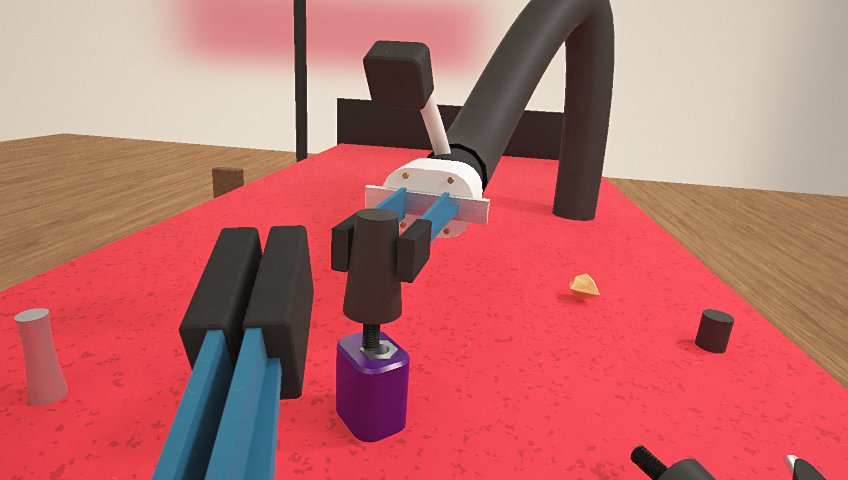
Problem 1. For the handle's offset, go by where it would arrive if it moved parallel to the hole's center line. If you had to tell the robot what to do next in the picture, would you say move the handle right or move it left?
I'd say move it right.
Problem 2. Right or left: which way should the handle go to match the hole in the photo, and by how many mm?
Right, 5.0 mm
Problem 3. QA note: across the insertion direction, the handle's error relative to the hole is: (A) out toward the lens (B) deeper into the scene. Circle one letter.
B
